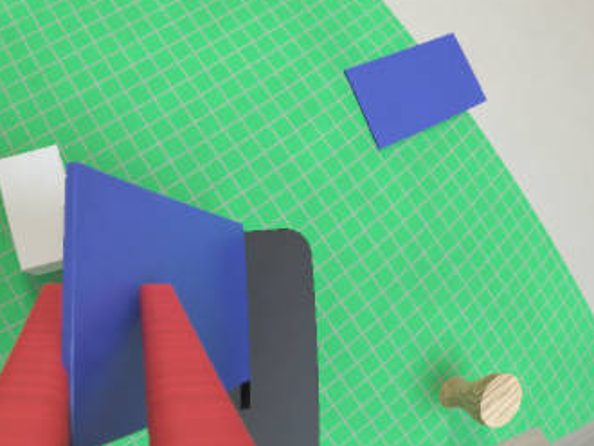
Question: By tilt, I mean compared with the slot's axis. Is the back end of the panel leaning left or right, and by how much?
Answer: Left, 31.7°

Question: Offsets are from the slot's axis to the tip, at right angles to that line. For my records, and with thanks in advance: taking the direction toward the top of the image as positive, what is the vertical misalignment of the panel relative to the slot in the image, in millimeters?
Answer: +9 mm

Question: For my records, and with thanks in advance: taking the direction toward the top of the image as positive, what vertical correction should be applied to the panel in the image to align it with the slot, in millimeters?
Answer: -9 mm

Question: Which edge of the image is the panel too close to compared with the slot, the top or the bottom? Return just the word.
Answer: top
